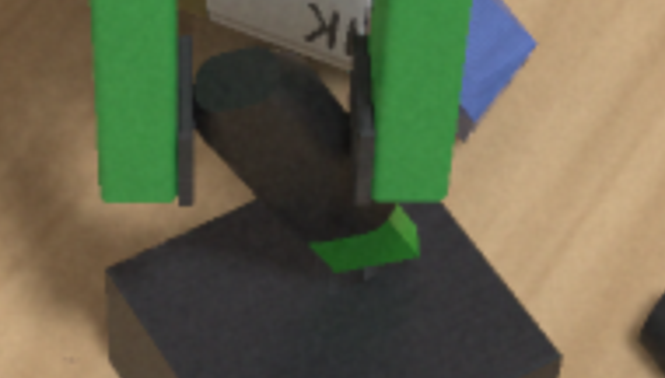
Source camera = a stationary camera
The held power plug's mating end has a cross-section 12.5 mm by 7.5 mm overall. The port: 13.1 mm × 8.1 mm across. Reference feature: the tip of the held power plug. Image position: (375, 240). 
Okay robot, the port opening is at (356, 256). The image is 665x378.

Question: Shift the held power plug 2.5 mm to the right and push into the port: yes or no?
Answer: No. That move goes the wrong way. Tilt the held power plug's top 19° to the right and 16° further from the camera, pivoting on its bottom. Turn it 29° anticlockwise, as seen from its top. Shift the held power plug 2.5 mm to the left. Then push it straight in.
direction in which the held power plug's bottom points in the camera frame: [0.37, 0.41, 0.84]
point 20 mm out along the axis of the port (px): (363, 172)
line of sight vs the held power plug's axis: 27°
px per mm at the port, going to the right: 7.0
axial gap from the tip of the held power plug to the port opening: 4.1 mm
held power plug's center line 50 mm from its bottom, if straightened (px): (396, 12)
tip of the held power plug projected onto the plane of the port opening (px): (374, 257)
